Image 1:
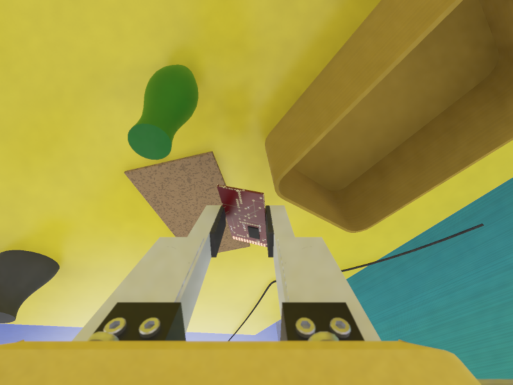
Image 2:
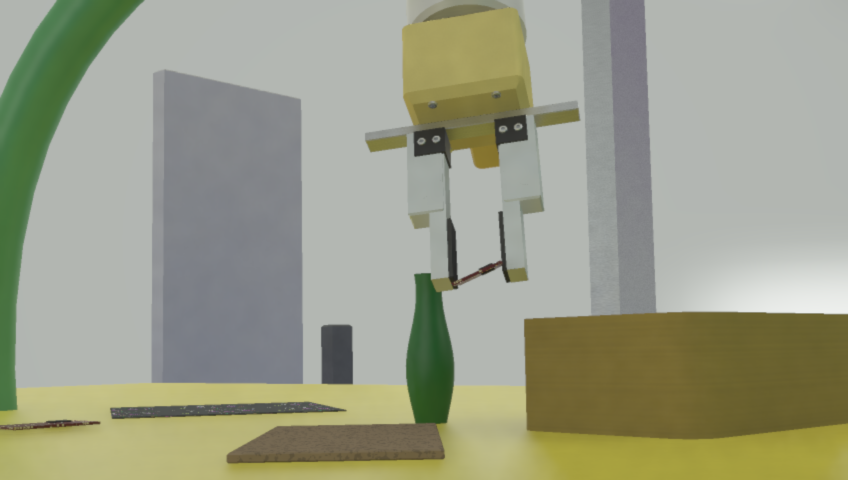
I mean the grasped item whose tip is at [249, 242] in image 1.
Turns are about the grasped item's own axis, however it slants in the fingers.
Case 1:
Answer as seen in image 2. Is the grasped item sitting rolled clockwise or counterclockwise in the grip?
counterclockwise

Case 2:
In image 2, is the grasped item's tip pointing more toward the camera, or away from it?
toward

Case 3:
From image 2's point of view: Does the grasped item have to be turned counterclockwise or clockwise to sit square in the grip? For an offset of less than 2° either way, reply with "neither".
clockwise
